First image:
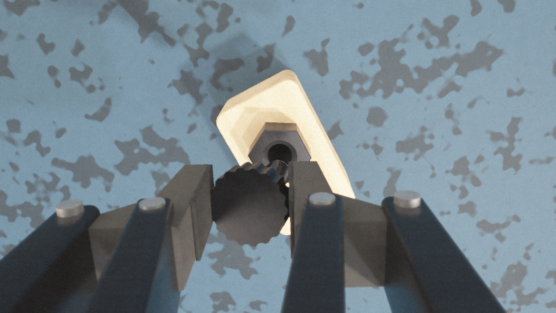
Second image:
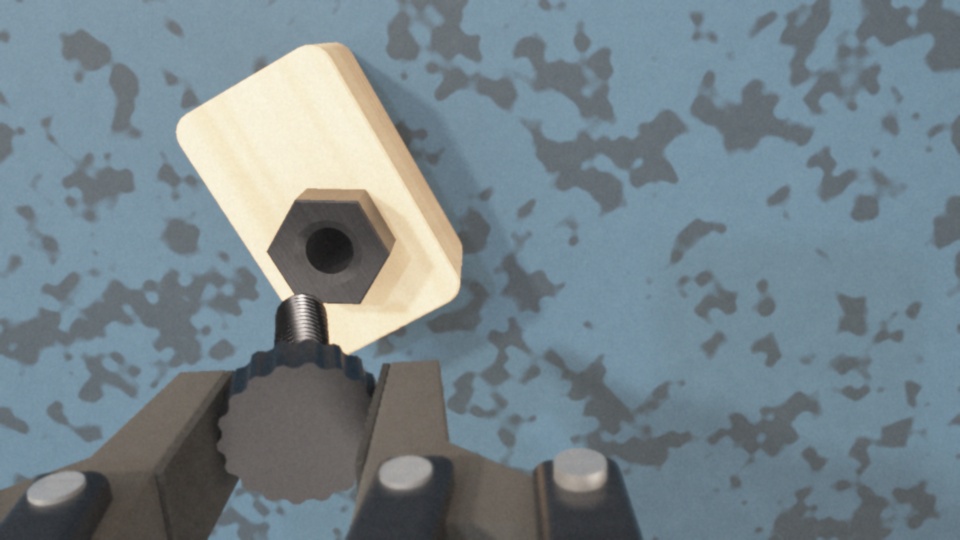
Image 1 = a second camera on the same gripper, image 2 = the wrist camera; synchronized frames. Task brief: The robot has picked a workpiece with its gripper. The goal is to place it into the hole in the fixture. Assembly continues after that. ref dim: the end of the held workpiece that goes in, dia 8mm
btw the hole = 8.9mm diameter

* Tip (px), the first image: (278, 172)
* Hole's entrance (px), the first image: (279, 157)
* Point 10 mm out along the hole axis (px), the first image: (279, 166)
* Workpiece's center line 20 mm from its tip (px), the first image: (261, 191)
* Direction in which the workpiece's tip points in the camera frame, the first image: [0.22, -0.21, 0.95]
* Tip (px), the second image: (301, 315)
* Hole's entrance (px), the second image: (327, 253)
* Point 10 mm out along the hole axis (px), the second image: (317, 269)
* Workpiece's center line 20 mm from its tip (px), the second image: (302, 380)
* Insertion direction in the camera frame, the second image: [0.00, -0.29, 0.96]
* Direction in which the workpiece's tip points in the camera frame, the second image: [-0.21, -0.37, 0.91]
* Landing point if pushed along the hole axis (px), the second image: (329, 270)
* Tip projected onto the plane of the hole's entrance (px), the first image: (279, 148)

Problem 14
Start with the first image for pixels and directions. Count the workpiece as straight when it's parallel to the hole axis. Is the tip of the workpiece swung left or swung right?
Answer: It's swung right.

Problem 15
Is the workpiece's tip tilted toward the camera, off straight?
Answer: No.

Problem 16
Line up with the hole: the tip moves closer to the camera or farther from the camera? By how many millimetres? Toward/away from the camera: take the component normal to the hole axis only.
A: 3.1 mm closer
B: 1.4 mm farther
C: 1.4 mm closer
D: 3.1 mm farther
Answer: D

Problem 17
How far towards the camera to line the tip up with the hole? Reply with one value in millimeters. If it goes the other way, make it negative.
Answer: -3.1

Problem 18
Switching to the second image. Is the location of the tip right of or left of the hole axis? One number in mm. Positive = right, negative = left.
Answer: 0.2

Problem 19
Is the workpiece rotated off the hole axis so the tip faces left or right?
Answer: Left

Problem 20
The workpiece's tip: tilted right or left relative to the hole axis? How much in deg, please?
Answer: 12° left
